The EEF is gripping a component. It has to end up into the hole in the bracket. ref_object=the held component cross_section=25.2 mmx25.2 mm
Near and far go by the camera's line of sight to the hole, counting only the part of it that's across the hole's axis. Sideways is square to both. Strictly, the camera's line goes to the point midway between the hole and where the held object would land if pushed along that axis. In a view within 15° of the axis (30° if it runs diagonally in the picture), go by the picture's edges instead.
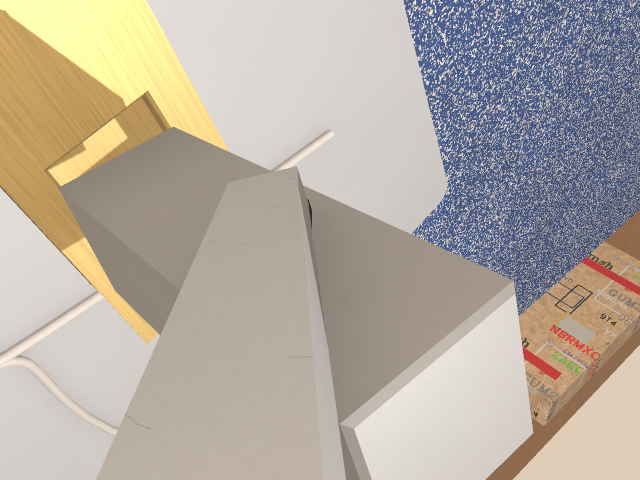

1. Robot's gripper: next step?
Tilt the component's back end 2° down in the image and 8° farther from the camera, pivoting on its tip. Turn it 11° counterclockwise, as seen from its back end. Move the component 4 mm up in the image and 4 mm farther from the camera. Then slide it straight in.
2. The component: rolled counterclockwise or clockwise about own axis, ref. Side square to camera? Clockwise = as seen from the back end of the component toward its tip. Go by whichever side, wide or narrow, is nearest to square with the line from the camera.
clockwise
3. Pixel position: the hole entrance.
(130, 175)
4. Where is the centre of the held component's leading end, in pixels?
(141, 208)
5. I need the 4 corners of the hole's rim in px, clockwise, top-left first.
(48, 170), (147, 95), (199, 179), (114, 250)
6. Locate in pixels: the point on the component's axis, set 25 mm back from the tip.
(199, 249)
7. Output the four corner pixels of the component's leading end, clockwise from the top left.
(62, 188), (169, 131), (209, 225), (115, 283)
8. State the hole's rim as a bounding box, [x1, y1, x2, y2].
[48, 95, 199, 250]
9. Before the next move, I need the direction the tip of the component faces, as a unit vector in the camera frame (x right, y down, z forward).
[-0.60, -0.32, 0.74]
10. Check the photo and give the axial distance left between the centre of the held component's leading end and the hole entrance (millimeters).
16
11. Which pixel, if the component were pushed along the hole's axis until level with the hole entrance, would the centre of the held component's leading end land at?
(106, 179)
